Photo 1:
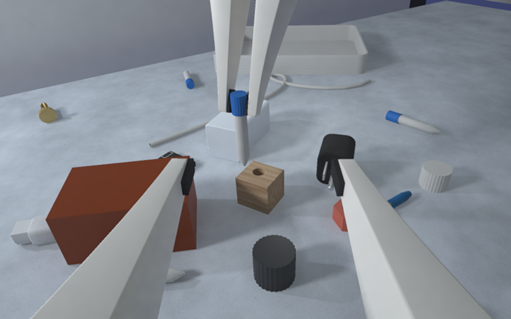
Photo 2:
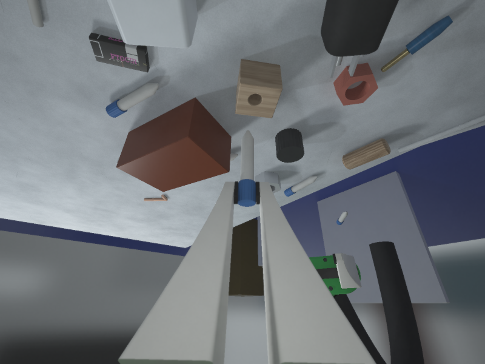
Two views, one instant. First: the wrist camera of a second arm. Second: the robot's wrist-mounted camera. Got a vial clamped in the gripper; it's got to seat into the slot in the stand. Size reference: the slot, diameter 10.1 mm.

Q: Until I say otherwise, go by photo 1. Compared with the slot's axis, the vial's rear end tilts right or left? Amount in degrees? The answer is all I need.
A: left, 1°
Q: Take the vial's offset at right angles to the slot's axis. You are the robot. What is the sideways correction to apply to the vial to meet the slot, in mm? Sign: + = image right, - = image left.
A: +11.0 mm
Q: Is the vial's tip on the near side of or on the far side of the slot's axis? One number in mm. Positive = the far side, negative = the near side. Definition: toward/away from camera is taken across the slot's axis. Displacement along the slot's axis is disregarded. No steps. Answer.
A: -12.1
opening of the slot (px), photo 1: (258, 171)
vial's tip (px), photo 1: (244, 165)
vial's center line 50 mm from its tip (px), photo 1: (239, 105)
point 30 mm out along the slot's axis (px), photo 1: (257, 139)
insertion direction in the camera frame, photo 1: [0.04, 0.83, 0.56]
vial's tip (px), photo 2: (247, 131)
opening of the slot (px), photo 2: (255, 100)
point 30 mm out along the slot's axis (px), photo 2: (255, 131)
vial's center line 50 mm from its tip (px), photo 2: (246, 190)
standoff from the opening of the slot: 15.3 mm
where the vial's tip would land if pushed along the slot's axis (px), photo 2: (248, 116)
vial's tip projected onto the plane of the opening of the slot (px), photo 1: (245, 181)
